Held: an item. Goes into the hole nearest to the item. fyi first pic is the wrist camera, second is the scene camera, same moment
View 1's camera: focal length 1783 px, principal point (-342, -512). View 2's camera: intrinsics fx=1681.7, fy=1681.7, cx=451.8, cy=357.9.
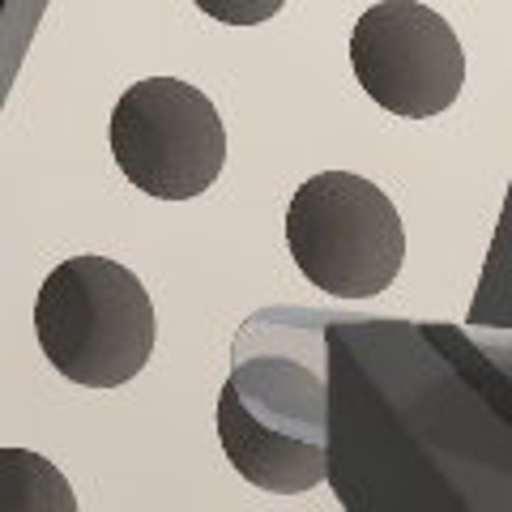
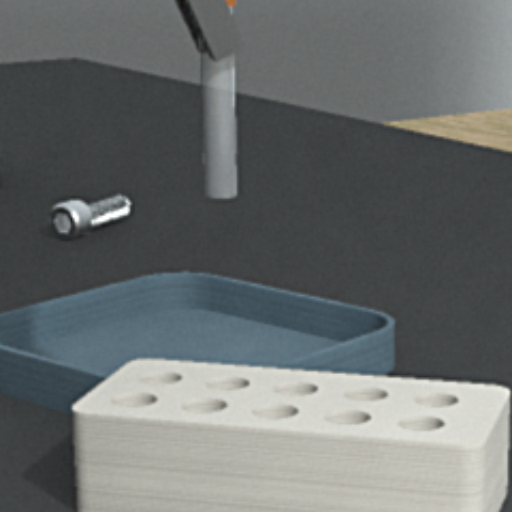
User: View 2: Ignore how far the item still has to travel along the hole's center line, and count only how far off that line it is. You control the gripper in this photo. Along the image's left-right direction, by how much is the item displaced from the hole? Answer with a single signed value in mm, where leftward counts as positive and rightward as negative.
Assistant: +0.9 mm
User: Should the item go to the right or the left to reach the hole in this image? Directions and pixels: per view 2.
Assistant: The right
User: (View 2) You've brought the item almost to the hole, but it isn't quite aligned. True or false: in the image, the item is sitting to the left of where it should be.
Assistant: True
